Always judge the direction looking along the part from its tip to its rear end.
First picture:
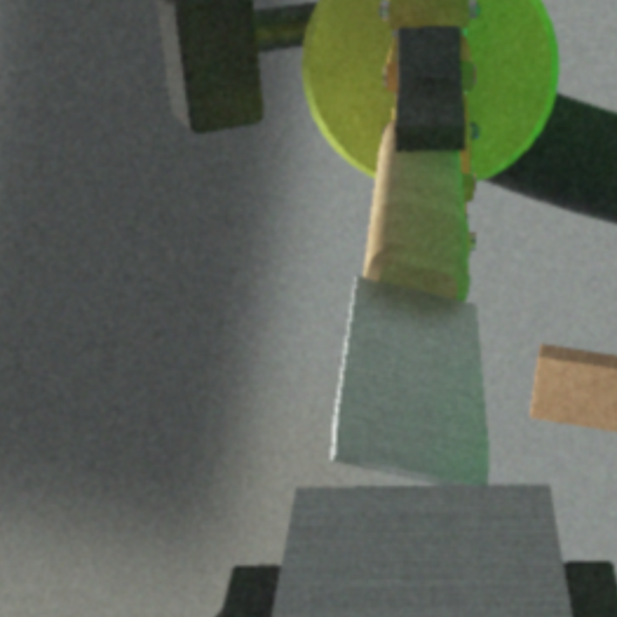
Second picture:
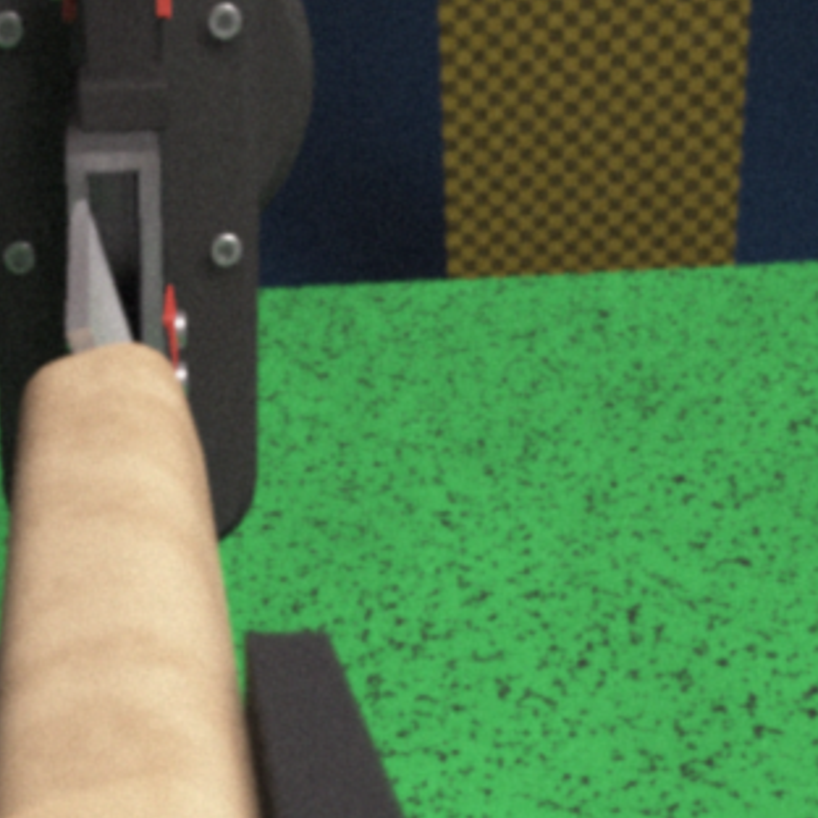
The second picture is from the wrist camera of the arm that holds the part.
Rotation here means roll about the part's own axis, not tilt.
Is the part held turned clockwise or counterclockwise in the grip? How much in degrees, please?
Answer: clockwise, 15.8°
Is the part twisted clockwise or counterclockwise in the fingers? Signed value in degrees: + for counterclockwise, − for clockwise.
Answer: -15.8
